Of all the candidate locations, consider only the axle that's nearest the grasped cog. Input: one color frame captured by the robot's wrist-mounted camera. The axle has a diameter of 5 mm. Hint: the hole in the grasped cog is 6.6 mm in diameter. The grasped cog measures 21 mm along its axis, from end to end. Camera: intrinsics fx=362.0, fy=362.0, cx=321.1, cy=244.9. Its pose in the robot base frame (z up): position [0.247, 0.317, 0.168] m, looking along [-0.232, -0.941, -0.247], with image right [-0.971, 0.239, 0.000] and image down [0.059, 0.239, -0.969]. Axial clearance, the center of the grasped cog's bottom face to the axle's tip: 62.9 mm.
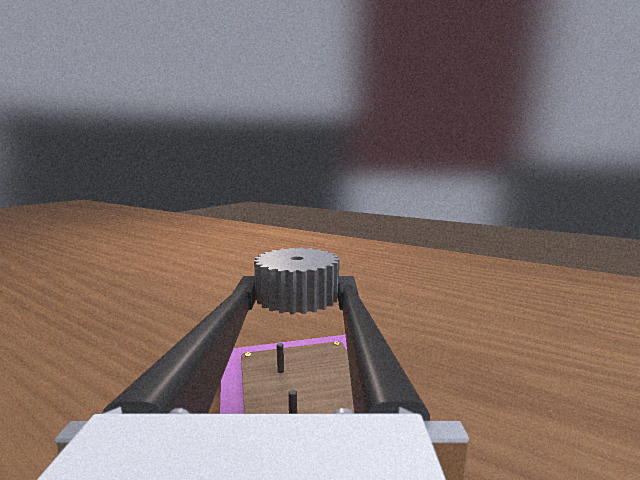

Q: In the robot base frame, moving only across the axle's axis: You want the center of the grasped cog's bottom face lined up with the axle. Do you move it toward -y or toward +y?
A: -y
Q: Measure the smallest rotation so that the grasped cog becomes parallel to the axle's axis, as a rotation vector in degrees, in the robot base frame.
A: [0, 0, 0]
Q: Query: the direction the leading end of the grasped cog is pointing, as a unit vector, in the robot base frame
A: [0.00, 0.00, -1.00]
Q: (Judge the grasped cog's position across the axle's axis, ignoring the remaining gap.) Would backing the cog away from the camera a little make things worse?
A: No
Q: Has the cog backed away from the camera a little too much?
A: No
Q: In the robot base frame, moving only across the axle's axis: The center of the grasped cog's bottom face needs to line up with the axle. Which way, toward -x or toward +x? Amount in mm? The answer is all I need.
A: +x, 2.2 mm
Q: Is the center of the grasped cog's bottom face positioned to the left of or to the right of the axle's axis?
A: right
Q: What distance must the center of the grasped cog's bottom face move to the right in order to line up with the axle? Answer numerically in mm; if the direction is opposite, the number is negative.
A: -3.7
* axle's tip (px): (292, 391)
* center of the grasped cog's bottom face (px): (297, 296)
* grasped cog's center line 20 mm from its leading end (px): (297, 259)
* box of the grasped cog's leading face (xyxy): [260, 283, 334, 312]
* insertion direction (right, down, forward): [0.00, 0.97, 0.25]
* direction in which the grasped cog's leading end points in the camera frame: [0.00, 0.97, 0.25]
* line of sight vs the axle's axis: 54°
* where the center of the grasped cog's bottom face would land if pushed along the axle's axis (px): (299, 401)
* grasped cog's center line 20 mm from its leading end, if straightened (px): (296, 259)
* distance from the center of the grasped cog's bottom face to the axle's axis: 9.8 mm
